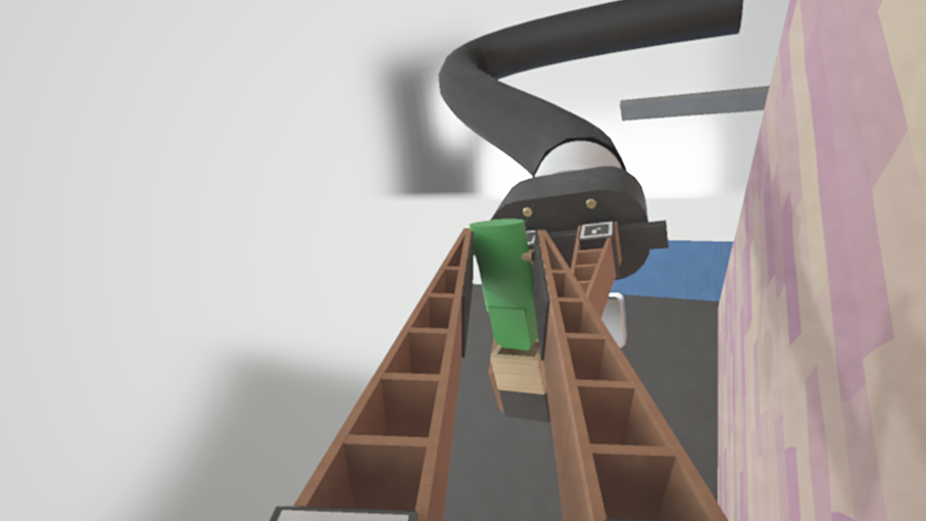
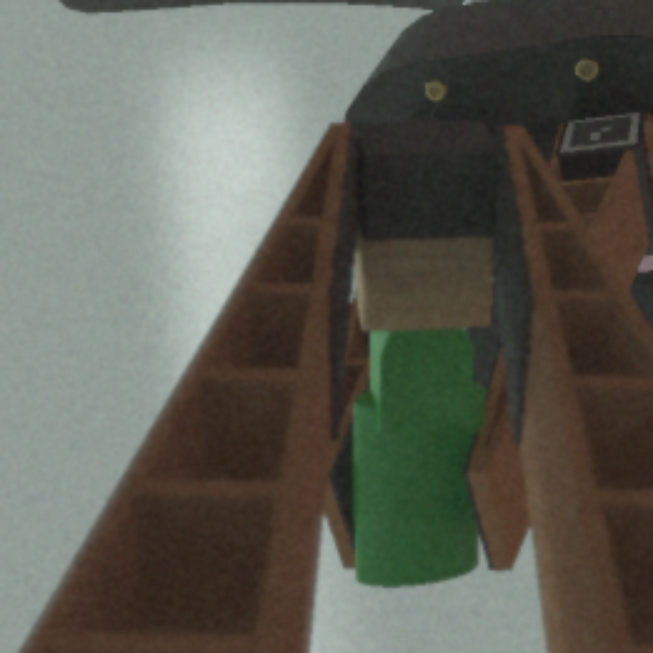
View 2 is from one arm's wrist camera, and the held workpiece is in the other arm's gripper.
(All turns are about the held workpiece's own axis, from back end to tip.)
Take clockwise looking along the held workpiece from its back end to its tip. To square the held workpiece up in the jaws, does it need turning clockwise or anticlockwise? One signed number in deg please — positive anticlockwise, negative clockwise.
28
